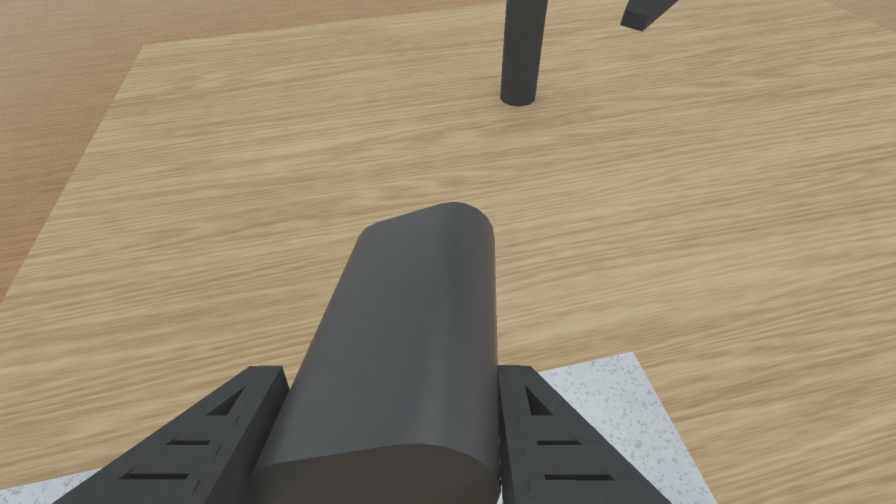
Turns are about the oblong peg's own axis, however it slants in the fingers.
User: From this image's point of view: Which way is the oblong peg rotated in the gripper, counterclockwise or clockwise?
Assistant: counterclockwise

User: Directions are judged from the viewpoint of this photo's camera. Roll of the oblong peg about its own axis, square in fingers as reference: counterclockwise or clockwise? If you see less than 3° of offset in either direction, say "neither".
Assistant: counterclockwise

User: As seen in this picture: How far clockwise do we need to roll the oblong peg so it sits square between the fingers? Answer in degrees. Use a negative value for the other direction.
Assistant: 19

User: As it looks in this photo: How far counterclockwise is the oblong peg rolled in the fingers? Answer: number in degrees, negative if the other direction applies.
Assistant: 19

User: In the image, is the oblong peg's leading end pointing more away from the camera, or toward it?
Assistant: away
